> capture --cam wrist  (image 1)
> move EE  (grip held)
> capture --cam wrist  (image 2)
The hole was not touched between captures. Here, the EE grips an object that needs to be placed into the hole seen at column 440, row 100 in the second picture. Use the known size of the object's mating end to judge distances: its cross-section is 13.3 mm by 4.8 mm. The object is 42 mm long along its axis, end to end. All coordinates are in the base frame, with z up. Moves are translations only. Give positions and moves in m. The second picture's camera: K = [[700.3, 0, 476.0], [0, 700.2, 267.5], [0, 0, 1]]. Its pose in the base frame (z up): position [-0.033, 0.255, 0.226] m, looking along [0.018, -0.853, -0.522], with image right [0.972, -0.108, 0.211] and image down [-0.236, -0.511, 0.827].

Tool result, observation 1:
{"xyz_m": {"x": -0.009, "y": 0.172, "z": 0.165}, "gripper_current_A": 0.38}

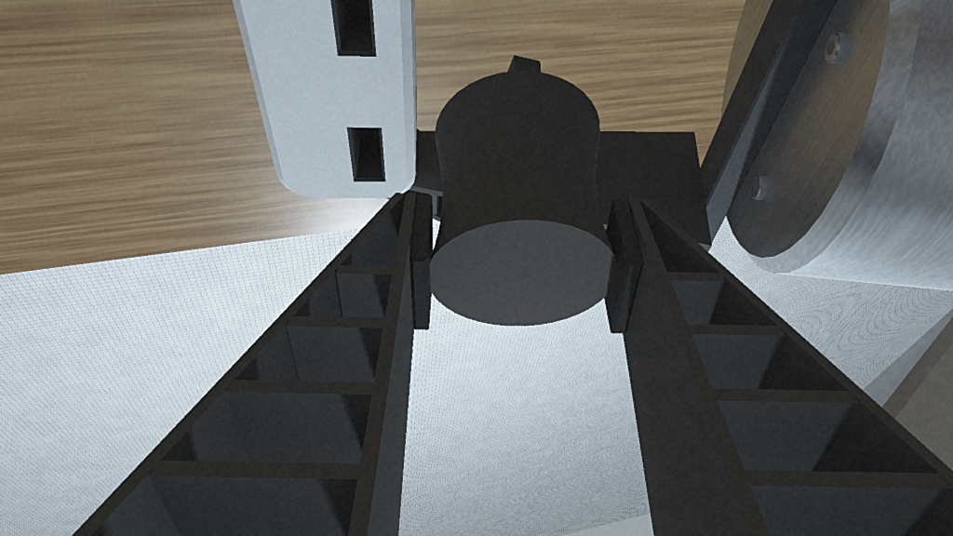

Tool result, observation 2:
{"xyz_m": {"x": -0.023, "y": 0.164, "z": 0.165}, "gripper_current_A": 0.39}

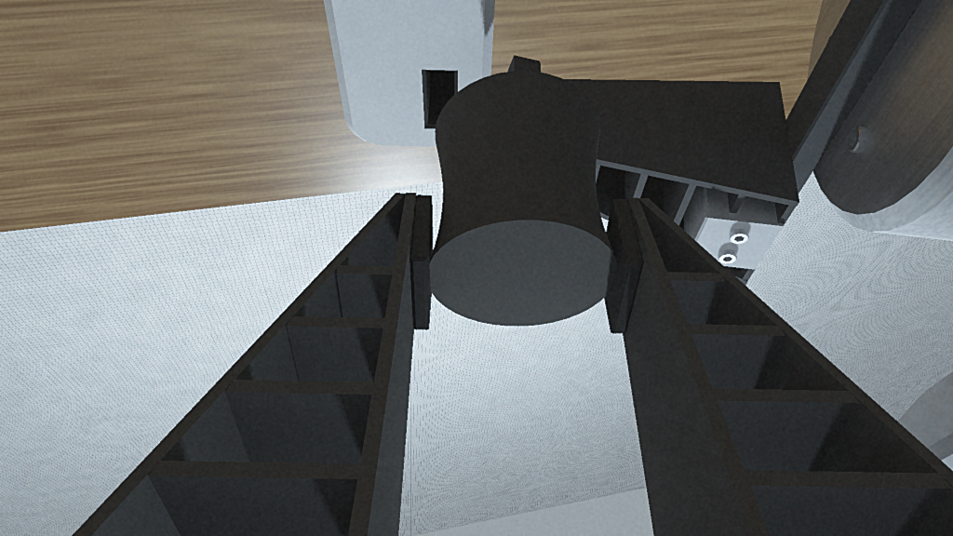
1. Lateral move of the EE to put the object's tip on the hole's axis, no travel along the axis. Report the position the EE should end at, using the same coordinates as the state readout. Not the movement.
{"x": -0.038, "y": 0.158, "z": 0.162}
